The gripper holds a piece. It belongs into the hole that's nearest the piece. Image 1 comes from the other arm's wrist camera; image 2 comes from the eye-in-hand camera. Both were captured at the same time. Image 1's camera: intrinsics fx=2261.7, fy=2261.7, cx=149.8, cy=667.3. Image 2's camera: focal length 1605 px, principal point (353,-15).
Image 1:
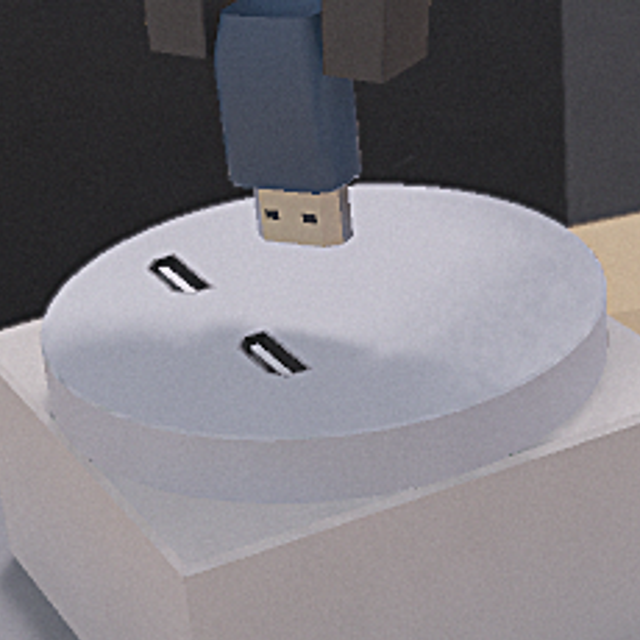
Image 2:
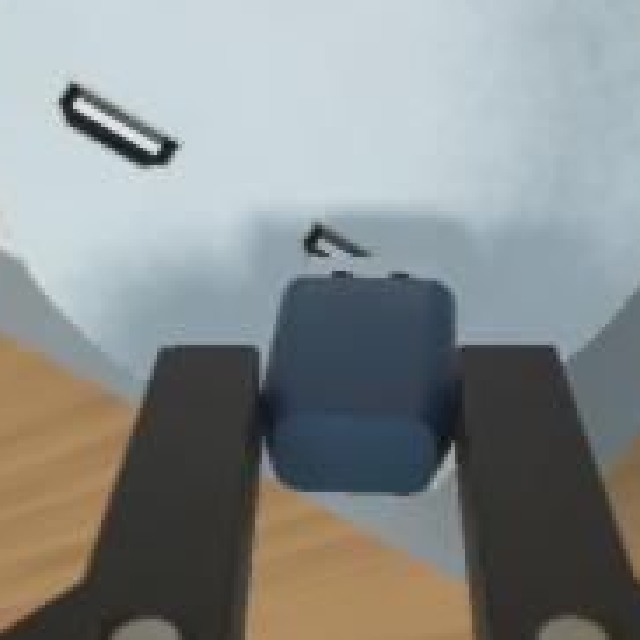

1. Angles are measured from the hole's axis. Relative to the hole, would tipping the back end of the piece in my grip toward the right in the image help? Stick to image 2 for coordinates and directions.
Yes

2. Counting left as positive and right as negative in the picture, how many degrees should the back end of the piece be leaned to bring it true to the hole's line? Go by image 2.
-2°

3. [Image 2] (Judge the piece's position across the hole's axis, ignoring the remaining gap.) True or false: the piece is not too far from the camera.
True

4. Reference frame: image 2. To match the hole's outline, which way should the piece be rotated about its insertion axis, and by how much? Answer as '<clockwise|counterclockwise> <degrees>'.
clockwise 33

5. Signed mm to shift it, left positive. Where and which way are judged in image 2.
2 mm

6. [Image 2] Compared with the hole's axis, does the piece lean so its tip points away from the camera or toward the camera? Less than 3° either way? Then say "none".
none
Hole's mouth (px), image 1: (270,354)
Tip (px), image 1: (302,239)
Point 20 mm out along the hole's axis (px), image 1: (256,224)
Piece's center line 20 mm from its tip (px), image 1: (286,101)
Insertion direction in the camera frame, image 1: [0.13, 0.82, 0.56]
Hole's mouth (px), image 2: (356,268)
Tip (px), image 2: (373,274)
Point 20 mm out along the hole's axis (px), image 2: (351,363)
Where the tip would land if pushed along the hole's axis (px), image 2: (375,210)
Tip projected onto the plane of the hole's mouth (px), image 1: (311,333)

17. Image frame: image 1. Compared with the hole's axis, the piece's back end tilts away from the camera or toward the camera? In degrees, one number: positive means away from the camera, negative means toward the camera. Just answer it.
+2

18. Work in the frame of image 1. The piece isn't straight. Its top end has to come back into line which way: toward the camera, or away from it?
toward

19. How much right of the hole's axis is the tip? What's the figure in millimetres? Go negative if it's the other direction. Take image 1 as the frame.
+6

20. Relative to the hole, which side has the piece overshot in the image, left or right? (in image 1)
Right

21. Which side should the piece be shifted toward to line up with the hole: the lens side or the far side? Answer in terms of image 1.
the lens side

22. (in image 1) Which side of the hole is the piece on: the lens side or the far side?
the far side
